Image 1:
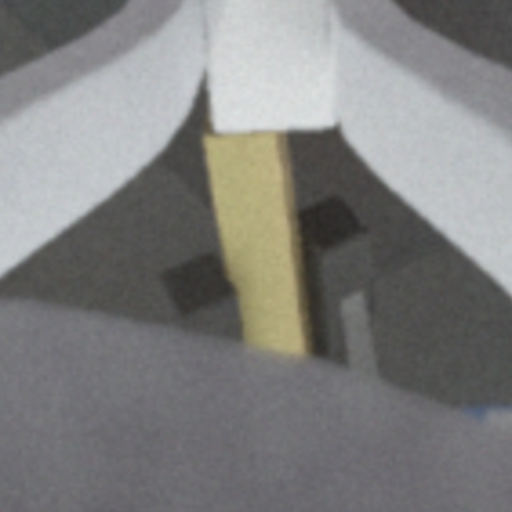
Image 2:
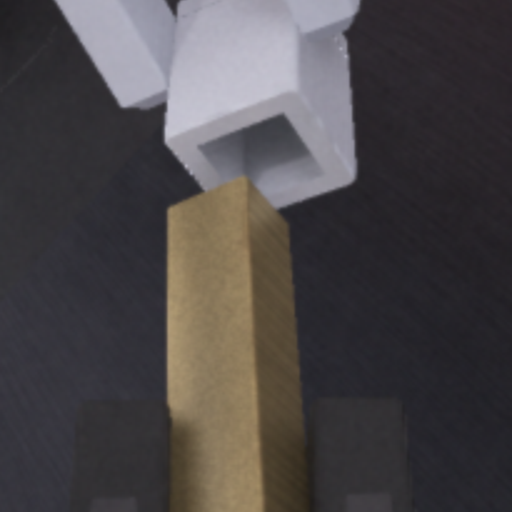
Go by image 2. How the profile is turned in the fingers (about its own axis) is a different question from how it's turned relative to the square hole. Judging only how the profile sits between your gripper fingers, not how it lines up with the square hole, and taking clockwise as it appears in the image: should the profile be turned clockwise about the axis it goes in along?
Yes
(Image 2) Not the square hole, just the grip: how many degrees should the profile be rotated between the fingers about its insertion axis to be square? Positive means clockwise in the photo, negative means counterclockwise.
30.2°
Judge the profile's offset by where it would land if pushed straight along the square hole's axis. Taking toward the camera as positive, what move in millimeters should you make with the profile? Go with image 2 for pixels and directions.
4.6 mm
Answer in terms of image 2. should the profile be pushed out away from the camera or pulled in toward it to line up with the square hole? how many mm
pulled in toward the camera, 4.6 mm
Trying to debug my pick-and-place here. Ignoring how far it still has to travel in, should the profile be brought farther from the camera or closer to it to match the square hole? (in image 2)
Closer
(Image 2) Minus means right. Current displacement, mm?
3.5 mm
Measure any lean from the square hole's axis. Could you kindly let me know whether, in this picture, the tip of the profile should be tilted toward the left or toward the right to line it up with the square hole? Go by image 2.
The tip should be tilted toward the right.
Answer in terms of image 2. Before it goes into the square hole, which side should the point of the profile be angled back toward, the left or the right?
It should be angled back toward the right.
